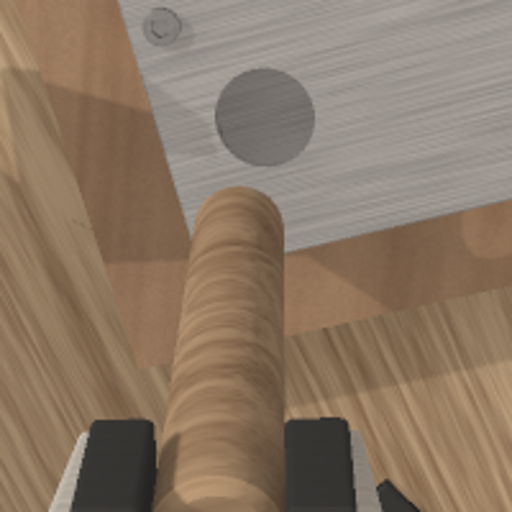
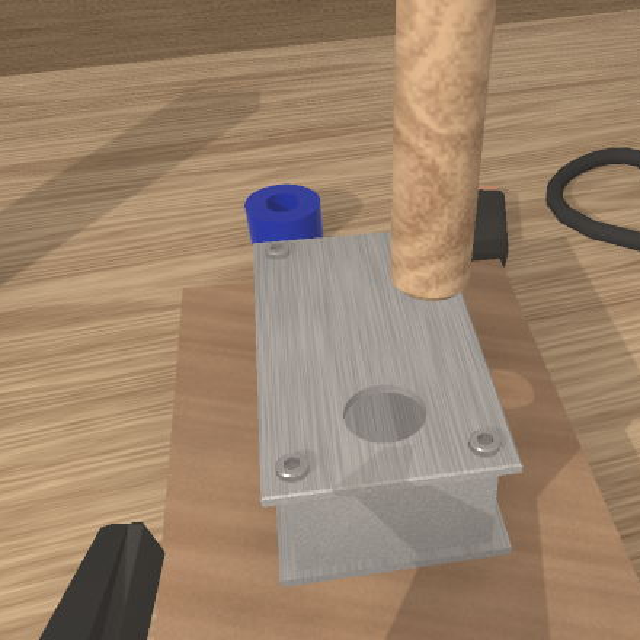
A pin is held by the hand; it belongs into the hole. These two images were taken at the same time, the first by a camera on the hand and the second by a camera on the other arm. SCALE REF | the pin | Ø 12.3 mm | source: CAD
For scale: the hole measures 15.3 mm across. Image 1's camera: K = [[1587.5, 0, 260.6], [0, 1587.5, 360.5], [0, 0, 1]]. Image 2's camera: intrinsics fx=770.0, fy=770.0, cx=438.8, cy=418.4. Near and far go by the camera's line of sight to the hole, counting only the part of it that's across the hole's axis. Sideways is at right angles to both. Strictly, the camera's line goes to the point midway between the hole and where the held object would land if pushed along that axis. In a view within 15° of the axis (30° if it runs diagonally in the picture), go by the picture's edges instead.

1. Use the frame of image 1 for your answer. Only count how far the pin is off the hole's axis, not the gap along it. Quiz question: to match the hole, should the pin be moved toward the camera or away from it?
Toward it
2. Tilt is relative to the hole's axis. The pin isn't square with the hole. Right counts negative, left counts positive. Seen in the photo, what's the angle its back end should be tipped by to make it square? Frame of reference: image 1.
6°
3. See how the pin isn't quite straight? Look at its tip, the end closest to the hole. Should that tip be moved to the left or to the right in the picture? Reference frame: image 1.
Right
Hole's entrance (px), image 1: [264, 118]
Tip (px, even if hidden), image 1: [239, 226]
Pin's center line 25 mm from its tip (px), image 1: [234, 294]
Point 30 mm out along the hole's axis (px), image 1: [241, 170]
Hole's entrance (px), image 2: [385, 412]
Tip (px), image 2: [429, 284]
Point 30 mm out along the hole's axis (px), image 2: [378, 274]
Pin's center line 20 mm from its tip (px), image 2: [437, 157]
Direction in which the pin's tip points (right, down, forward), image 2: [-0.06, 0.77, 0.64]
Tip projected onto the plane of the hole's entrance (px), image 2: [428, 417]
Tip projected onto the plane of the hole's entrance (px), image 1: [261, 169]
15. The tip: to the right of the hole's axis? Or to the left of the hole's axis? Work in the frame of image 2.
Right
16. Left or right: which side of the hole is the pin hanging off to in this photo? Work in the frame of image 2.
right
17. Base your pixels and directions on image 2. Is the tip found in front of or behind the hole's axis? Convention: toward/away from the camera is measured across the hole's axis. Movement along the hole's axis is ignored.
In front
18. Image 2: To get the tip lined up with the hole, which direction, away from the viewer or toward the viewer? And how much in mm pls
Away, 1.6 mm
